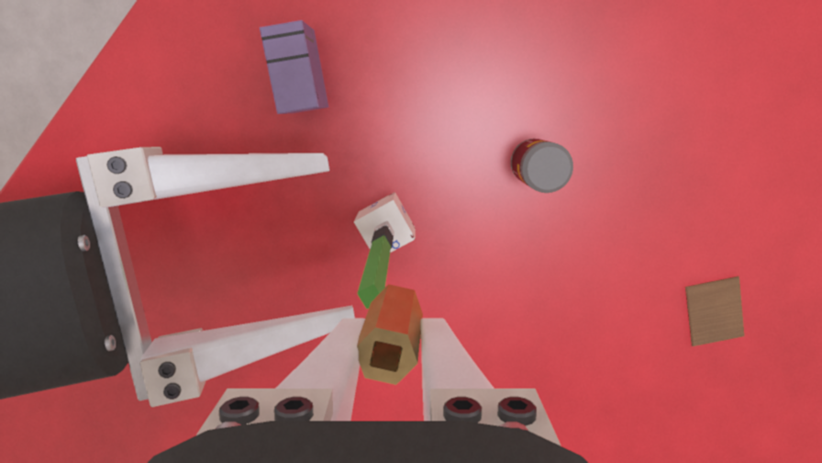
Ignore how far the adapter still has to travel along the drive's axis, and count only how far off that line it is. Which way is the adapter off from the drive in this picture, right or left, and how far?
Right, 8 mm
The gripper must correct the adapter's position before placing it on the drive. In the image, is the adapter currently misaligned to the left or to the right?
To the right
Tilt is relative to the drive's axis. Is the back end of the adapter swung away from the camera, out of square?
Yes
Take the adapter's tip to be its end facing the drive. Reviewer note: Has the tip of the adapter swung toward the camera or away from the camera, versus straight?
The tip has swung 2° toward the camera.
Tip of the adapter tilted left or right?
Right
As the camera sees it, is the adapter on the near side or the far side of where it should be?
the near side
